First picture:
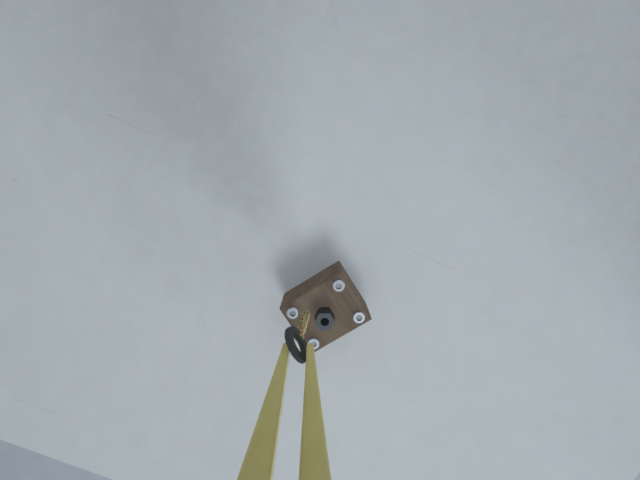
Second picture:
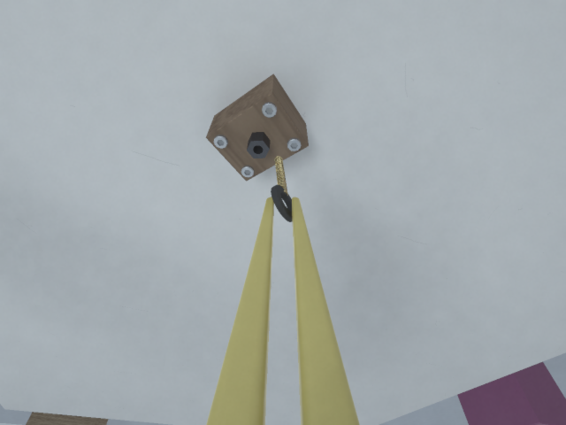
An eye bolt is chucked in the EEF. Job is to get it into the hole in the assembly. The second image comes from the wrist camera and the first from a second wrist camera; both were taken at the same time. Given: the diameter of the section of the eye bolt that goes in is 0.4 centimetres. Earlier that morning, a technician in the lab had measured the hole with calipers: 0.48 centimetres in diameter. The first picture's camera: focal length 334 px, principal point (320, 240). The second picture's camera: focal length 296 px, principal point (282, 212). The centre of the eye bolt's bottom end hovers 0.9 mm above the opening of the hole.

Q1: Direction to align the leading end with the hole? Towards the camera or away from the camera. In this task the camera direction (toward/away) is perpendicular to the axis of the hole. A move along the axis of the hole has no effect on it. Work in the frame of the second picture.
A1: towards
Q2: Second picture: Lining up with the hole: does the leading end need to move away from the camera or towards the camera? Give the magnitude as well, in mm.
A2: towards, 4 mm
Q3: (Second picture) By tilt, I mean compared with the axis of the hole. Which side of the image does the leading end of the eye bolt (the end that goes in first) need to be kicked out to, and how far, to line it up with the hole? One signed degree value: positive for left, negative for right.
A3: -4.9°
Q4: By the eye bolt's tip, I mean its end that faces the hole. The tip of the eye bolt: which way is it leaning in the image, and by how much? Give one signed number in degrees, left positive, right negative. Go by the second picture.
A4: 4.9°
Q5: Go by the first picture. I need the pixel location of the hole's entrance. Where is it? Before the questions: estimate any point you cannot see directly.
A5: (324, 321)
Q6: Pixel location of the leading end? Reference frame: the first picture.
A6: (306, 313)
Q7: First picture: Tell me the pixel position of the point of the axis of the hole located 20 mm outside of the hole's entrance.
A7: (325, 339)
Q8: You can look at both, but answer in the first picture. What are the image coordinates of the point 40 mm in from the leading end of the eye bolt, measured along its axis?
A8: (294, 352)
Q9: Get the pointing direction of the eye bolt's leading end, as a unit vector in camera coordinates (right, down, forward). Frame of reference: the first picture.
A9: [0.08, -0.19, 0.98]
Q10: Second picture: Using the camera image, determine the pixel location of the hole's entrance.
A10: (258, 149)
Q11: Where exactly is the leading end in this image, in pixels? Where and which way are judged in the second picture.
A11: (278, 159)
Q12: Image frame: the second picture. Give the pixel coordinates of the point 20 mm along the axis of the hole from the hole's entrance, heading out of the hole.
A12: (255, 174)
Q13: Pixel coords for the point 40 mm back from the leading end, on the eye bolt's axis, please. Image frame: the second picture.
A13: (286, 214)
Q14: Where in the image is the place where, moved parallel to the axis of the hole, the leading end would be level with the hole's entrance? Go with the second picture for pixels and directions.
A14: (278, 158)
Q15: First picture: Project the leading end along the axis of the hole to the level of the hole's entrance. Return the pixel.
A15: (306, 313)
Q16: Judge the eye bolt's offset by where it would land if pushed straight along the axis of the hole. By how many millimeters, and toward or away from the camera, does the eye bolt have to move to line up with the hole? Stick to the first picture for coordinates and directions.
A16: 5 mm away from the camera.
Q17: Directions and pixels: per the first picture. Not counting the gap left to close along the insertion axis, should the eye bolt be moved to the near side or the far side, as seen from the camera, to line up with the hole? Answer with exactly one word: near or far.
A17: far
